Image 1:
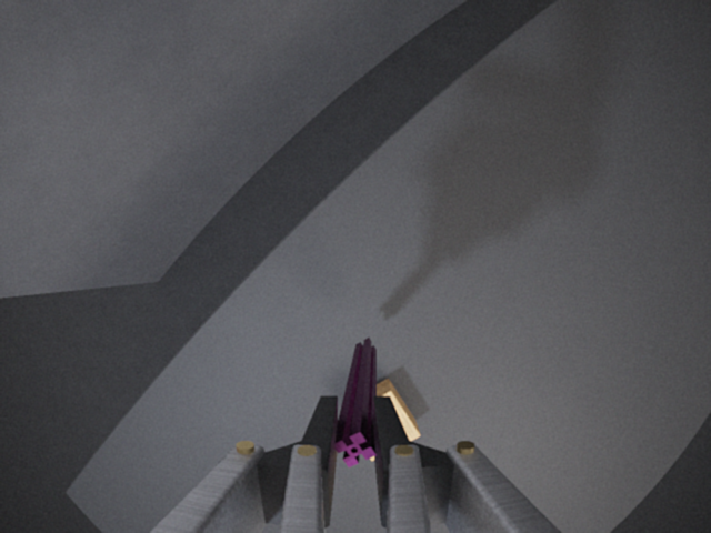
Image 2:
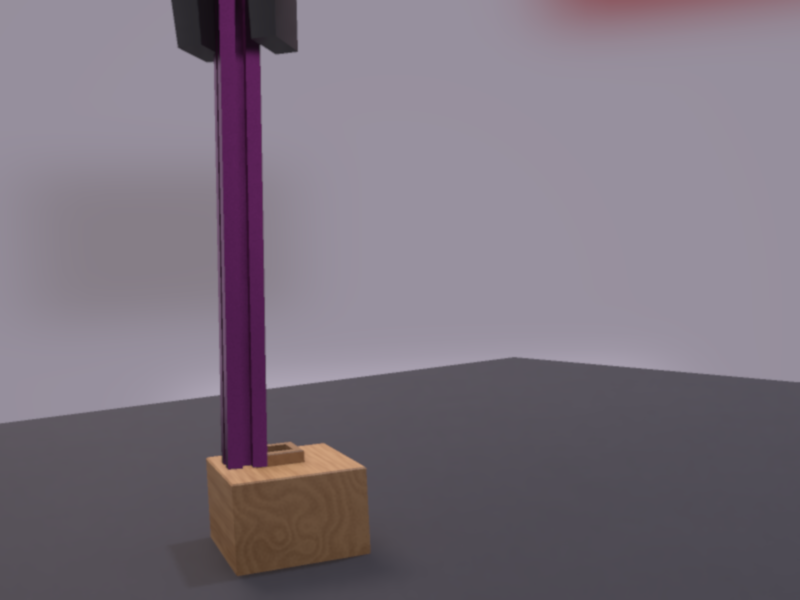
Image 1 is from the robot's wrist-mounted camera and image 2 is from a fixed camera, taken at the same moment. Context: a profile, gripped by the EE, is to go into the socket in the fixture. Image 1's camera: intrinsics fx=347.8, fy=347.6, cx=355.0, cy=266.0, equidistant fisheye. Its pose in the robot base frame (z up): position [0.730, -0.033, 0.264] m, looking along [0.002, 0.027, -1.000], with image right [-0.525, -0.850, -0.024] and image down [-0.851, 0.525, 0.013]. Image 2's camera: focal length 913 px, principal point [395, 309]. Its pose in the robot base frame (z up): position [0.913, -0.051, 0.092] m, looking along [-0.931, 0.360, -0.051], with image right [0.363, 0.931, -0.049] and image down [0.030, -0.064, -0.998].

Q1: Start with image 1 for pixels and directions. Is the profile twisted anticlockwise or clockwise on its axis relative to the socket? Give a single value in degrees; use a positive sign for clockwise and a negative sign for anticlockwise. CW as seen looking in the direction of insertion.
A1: 1
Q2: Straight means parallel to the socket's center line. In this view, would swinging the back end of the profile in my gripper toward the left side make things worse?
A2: Yes
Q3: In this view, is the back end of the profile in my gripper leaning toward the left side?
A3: Yes
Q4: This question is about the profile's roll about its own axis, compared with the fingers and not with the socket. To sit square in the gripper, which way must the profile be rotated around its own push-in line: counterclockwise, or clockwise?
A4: It must be rotated clockwise, by 31 degrees.
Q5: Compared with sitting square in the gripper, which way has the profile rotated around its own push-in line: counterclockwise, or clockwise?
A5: It has rotated counterclockwise, by 31 degrees.
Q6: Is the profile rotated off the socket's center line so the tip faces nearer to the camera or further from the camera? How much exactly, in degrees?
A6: Nearer, 1°
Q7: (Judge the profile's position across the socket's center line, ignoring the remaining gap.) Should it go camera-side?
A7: No.
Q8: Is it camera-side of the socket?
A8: Yes.
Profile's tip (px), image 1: [366, 347]
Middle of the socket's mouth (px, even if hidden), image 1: [385, 432]
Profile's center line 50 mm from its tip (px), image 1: [363, 372]
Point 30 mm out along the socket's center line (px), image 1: [388, 453]
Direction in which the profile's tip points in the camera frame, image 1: [0.06, -0.03, 1.00]
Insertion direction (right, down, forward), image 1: [0.02, -0.01, 1.00]
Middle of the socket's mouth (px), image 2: [274, 448]
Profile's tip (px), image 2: [244, 464]
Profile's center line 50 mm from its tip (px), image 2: [240, 269]
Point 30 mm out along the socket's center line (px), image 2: [269, 359]
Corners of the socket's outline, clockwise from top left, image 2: [255, 447], [285, 444], [293, 449], [262, 453]
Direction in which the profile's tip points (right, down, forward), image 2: [0.01, 1.00, 0.04]
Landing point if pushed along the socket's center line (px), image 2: [246, 503]
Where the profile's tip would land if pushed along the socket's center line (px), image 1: [366, 343]
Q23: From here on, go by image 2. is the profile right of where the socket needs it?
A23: no
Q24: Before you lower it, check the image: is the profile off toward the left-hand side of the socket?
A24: Yes
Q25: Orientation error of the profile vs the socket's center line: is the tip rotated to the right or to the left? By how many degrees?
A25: Left, 2°
